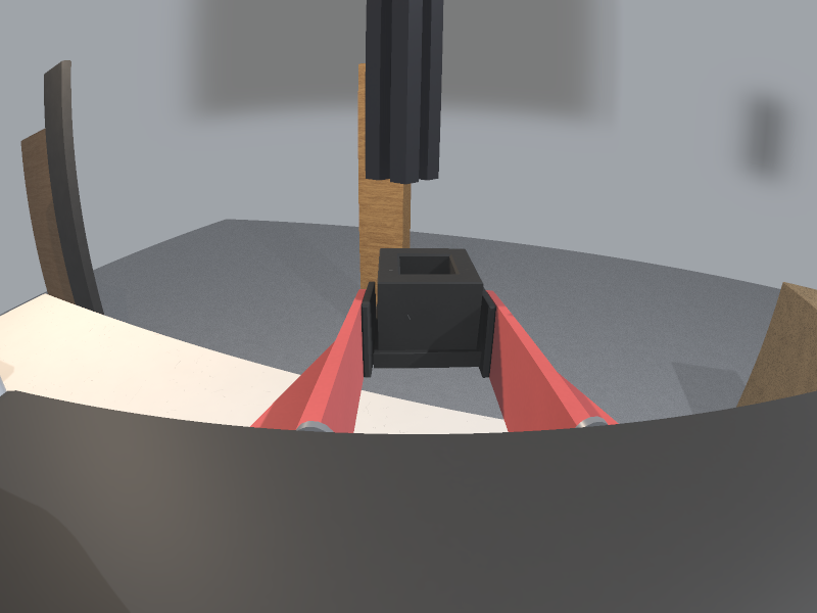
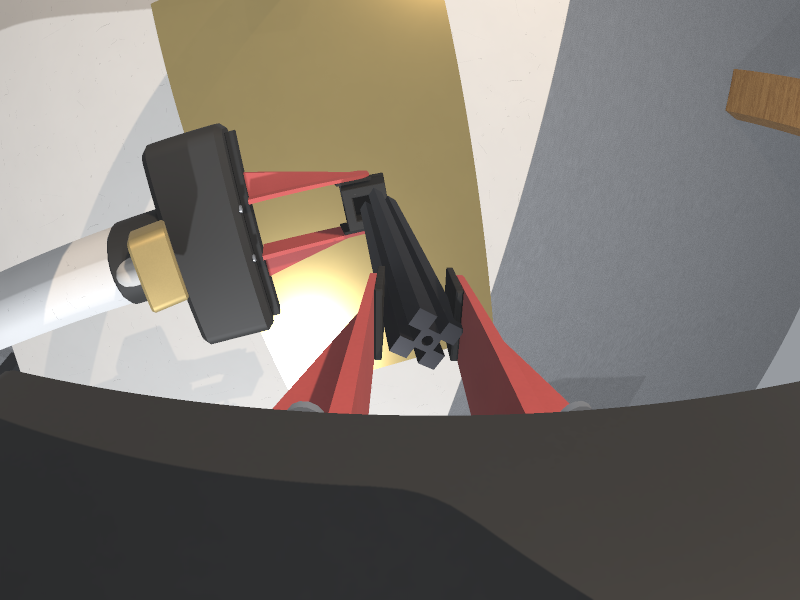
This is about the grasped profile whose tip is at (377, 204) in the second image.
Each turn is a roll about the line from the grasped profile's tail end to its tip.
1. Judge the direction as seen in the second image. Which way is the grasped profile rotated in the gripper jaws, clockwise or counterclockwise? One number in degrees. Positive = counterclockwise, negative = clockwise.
-31
